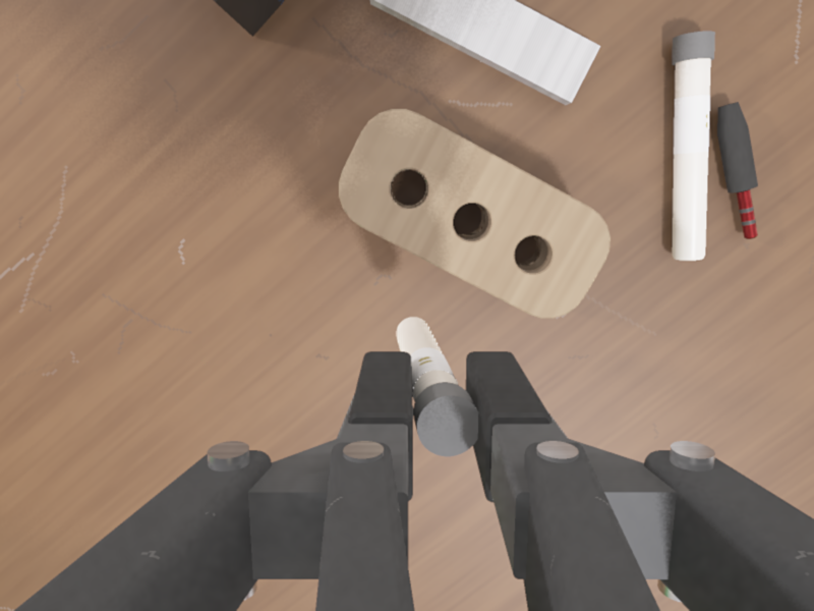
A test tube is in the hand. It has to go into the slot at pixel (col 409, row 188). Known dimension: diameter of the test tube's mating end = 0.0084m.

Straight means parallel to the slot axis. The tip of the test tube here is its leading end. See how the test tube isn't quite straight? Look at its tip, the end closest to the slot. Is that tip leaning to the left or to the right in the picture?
Left

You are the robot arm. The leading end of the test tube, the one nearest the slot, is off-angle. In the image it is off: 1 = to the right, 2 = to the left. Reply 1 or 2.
2

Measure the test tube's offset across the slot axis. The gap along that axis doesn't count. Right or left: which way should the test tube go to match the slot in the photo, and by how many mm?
Left, 0.8 mm

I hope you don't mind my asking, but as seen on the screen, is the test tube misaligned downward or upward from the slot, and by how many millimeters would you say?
Downward, 34.9 mm
